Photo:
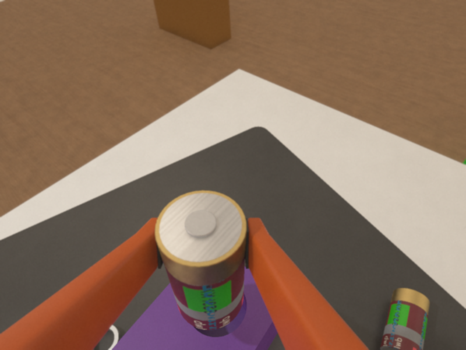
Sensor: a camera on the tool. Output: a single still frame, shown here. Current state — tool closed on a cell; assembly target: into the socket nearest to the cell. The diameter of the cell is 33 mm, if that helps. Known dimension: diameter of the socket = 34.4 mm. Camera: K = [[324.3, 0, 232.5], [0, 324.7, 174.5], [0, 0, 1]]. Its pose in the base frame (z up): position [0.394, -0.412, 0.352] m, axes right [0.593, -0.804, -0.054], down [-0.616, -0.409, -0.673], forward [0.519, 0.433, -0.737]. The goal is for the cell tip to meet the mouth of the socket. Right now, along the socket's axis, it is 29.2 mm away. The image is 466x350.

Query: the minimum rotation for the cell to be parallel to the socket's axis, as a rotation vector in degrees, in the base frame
[-2, -2, 0]

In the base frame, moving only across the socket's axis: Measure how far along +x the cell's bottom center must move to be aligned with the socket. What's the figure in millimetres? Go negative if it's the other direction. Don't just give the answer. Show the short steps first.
Move right ≈ 2.1 mm, along [0.79, -0.61, 0.00]
Move to the far side ≈ 5.7 mm, along [0.61, 0.79, 0.00]
x: 2.1 × 0.79 + 5.7 × 0.61 = 5.1 mm
So: 5.1

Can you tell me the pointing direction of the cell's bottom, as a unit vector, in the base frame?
[-0.04, 0.03, -1.00]

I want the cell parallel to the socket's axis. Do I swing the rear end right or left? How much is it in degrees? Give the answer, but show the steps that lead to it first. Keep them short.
Bottom at (210, 295)
50 mm back along its center line: (203, 240)
If it were straight, that would be at (196, 243)
The difference has a component of 6.7 px right
At about 2.63 px/mm, that's 6.7 / 2.63 = 2.5 mm
Its rear end leans asin(2.5 / 50) = 3° that way, so its bottom points left
So: Left, 3 deg

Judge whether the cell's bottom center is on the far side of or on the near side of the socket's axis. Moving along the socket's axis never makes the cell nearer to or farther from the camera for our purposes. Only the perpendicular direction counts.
Near side

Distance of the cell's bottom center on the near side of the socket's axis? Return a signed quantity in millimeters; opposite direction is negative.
5.7

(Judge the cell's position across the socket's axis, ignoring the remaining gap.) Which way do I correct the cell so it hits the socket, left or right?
right

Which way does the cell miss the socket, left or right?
left

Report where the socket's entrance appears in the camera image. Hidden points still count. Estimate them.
(217, 305)

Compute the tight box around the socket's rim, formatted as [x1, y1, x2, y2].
[187, 276, 246, 337]

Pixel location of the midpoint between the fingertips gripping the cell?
(205, 235)

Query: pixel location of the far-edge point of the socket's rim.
(210, 278)

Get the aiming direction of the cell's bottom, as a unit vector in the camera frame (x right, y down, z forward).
[0.01, 0.69, 0.73]

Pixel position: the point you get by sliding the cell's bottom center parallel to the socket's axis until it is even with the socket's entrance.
(215, 316)

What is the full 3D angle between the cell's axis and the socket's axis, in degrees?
3 deg
